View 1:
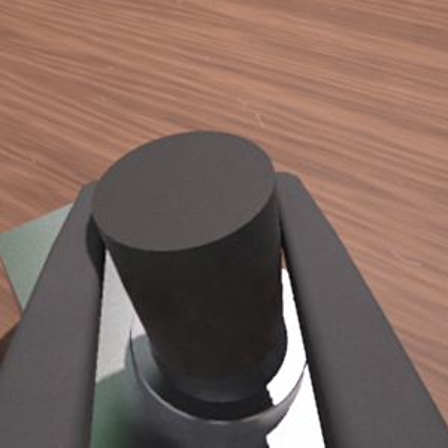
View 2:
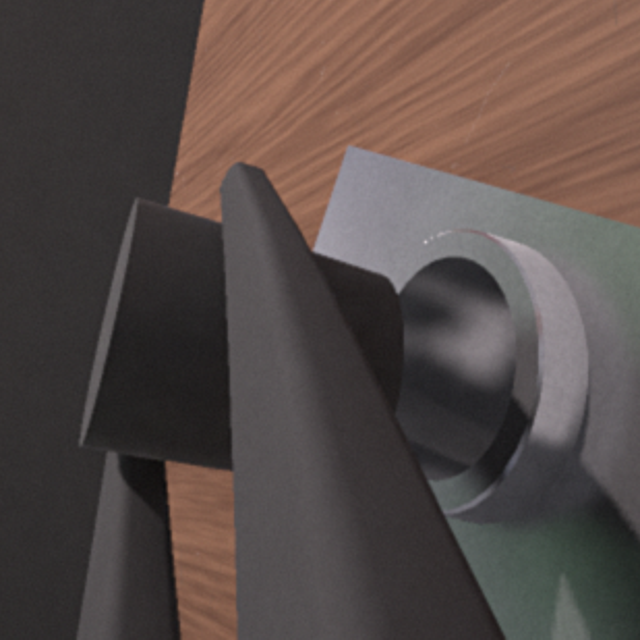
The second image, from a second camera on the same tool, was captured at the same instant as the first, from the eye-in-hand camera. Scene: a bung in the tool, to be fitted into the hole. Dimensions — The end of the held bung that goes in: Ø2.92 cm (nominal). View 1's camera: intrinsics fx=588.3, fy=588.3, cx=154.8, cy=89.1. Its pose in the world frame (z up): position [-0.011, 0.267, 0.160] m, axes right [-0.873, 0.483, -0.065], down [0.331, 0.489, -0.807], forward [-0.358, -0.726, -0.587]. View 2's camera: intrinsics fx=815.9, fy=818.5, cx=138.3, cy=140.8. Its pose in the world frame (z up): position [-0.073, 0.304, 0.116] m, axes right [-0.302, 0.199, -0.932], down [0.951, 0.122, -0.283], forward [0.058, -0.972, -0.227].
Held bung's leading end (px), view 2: (360, 376)
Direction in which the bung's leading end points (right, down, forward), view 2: [0.97, 0.23, 0.03]
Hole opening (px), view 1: (217, 331)
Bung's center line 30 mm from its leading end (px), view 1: (184, 196)
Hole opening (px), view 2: (436, 363)
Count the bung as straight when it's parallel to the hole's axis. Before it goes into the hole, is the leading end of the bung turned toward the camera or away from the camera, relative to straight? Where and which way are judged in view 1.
toward
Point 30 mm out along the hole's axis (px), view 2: (235, 311)
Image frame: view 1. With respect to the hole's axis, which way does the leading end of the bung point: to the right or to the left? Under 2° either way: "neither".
Right
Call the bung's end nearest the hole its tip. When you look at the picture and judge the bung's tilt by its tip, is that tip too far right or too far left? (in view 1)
The tip is too far right.
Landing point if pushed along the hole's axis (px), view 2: (445, 397)
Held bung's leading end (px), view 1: (215, 317)
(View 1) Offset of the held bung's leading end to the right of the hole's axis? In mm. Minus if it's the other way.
-0.4
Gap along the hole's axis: 12.8 mm
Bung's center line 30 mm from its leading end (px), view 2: (130, 323)
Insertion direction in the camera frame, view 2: [0.93, 0.28, 0.23]
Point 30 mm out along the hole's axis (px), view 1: (217, 237)
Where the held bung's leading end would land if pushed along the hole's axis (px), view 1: (215, 353)
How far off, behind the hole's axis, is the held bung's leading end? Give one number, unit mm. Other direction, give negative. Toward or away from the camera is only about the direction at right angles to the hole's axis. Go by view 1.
-5.0
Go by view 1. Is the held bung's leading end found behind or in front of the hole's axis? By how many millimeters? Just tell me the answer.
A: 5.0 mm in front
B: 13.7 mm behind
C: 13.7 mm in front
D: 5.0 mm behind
A
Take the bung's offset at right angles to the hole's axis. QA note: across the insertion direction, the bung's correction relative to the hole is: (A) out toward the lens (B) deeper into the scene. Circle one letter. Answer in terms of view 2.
B
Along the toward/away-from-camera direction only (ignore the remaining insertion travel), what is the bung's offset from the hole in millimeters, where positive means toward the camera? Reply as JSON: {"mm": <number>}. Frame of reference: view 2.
{"mm": 3.0}
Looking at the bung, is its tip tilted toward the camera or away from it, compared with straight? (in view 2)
toward
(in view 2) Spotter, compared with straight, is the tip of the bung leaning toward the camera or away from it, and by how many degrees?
Toward the camera, 12°
